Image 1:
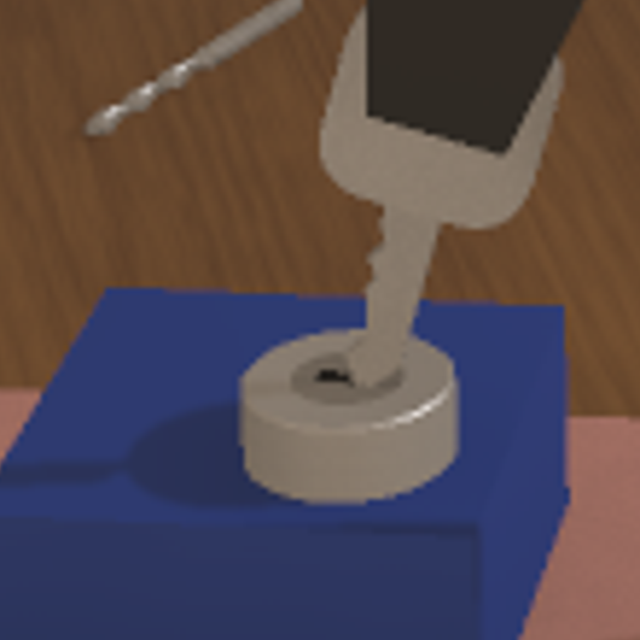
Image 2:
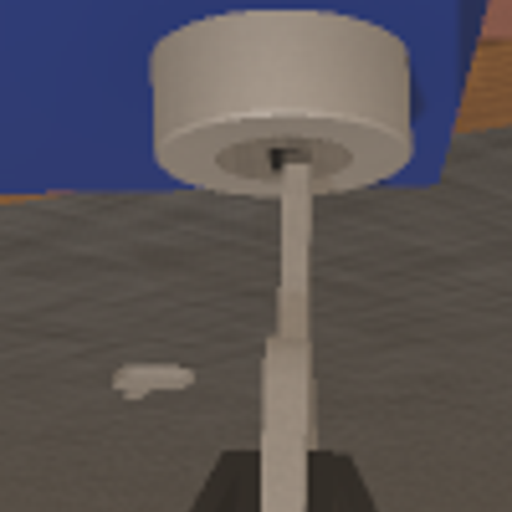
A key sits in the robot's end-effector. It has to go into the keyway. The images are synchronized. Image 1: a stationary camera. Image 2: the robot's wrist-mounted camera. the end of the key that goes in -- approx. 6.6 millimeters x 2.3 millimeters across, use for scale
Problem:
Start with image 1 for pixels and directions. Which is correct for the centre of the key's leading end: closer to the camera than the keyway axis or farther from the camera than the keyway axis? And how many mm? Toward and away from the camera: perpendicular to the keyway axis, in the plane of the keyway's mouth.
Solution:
1.8 mm closer
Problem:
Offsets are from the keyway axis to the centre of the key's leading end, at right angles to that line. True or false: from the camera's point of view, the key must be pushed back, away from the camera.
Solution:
True
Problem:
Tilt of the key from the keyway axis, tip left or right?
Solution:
Left
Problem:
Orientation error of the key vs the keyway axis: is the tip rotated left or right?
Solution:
Left
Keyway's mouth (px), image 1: (347, 377)
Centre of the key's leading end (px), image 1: (364, 380)
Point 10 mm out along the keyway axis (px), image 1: (344, 295)
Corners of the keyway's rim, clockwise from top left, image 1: (319, 370), (381, 373), (376, 384), (314, 382)
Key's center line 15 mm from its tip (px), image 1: (398, 259)
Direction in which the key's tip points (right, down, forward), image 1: [-0.30, 0.92, 0.25]
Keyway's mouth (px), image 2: (284, 159)
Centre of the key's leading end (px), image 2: (299, 156)
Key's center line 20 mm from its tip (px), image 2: (294, 357)
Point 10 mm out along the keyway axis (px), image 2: (288, 268)
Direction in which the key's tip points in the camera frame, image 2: [0.00, -0.96, 0.29]
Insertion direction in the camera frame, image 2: [-0.04, -1.00, 0.01]
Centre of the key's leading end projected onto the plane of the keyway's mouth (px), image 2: (298, 151)
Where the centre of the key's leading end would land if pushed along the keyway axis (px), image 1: (364, 384)
